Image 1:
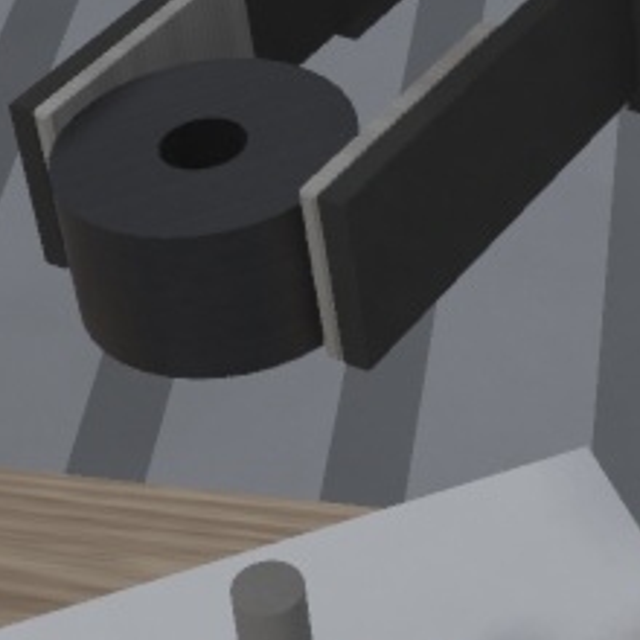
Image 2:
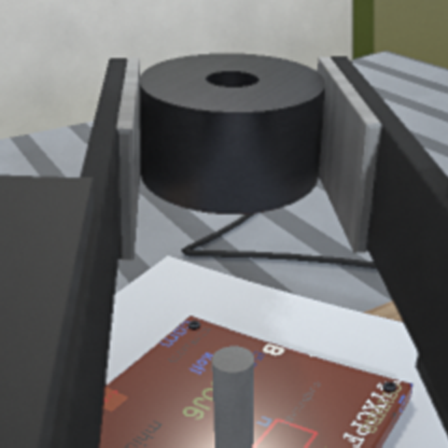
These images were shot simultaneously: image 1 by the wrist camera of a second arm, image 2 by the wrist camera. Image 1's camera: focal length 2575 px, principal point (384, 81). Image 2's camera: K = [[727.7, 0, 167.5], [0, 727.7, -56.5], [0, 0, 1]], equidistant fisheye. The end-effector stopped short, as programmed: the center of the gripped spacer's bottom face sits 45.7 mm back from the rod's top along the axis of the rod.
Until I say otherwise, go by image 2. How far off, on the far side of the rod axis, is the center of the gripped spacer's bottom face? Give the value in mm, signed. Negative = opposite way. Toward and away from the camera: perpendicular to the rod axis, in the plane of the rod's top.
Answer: -0.9
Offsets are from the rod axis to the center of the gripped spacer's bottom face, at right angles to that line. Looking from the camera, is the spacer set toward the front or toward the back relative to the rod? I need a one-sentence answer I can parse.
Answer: It is set toward the front.
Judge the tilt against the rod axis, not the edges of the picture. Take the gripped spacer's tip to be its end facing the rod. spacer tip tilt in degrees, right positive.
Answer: -3
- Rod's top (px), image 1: (267, 587)
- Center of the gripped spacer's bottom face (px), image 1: (229, 283)
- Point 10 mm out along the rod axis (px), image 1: (258, 526)
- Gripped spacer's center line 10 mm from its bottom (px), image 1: (215, 208)
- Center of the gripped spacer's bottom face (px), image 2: (229, 173)
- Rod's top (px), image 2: (233, 359)
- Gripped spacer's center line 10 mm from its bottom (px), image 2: (231, 123)
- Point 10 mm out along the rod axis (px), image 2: (232, 323)
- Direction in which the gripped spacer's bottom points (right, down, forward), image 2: [0.00, 0.99, 0.13]
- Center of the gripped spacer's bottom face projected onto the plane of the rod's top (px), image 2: (233, 361)
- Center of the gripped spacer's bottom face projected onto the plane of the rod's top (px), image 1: (272, 582)
